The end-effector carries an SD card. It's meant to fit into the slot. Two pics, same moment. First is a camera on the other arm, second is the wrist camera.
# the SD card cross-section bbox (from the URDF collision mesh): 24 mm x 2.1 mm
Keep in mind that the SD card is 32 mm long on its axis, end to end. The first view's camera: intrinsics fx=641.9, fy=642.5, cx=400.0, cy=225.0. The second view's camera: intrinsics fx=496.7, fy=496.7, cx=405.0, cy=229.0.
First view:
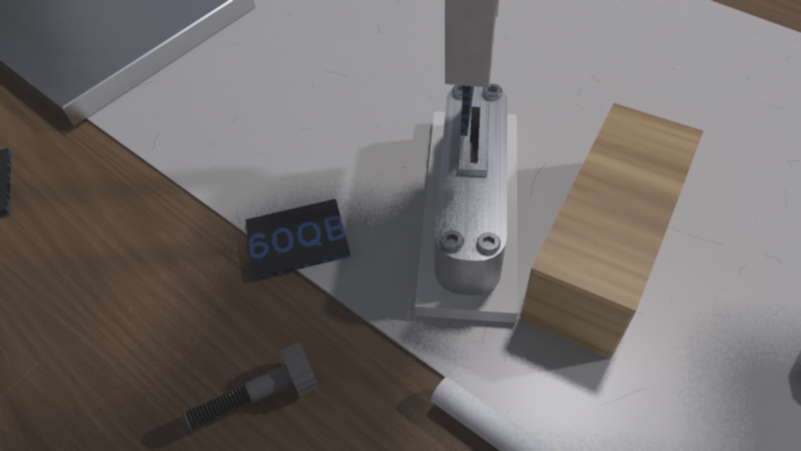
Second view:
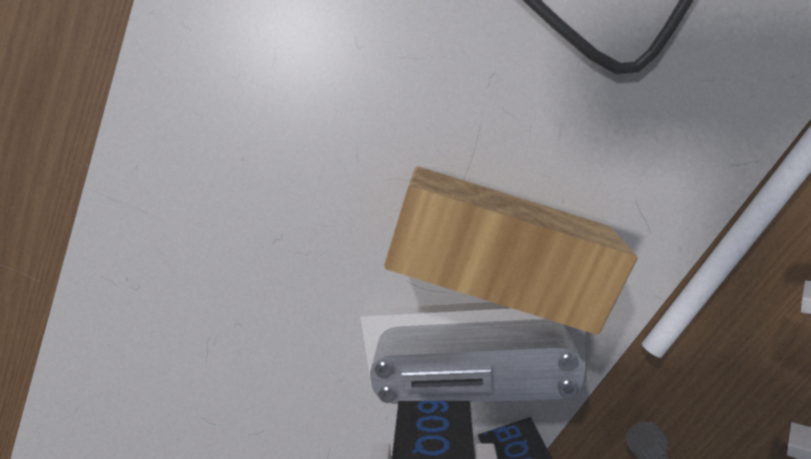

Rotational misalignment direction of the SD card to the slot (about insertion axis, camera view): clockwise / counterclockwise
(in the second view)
clockwise
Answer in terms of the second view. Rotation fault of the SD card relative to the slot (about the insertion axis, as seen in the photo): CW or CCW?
CW
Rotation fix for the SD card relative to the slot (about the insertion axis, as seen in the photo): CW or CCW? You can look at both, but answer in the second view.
CCW
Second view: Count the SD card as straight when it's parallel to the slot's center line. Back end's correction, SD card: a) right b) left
b
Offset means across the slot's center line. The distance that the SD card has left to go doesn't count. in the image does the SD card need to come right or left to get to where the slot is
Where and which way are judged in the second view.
right
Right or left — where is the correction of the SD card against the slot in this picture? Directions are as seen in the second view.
Right
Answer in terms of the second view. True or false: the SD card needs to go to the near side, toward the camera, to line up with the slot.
True
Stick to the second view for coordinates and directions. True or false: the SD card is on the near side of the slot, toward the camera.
False
